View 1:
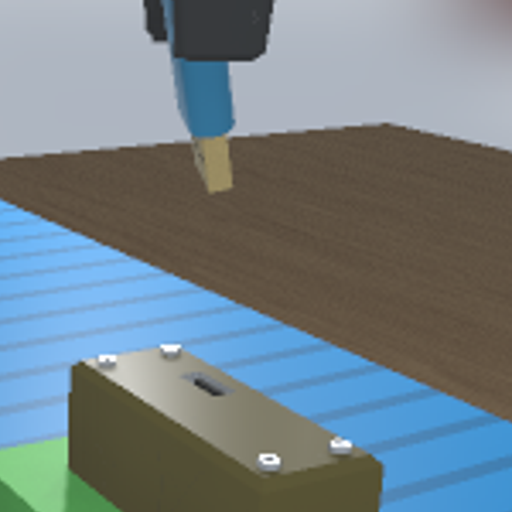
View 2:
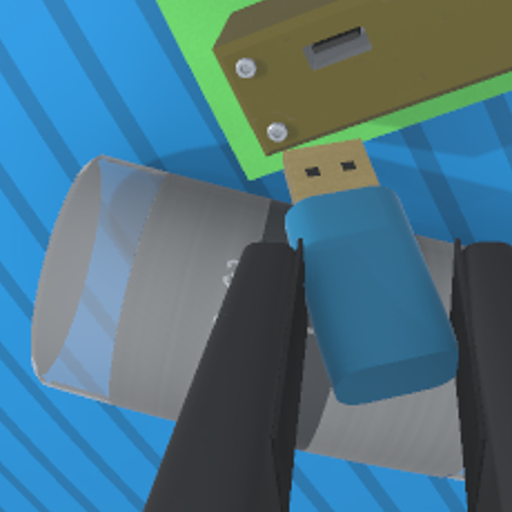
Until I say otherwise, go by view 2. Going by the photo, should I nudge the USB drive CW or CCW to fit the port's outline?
Nudge it 21.2° CCW.
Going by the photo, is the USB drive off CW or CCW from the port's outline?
It's off 21.2° CW.
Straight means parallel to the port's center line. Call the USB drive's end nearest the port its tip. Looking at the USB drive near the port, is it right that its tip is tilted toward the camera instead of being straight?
Yes
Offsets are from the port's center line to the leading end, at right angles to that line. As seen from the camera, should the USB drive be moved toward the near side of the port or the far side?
near
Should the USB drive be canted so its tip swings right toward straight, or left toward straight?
Right
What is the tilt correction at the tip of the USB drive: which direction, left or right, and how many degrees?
Right, 18.1°
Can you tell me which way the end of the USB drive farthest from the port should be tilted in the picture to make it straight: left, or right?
Left
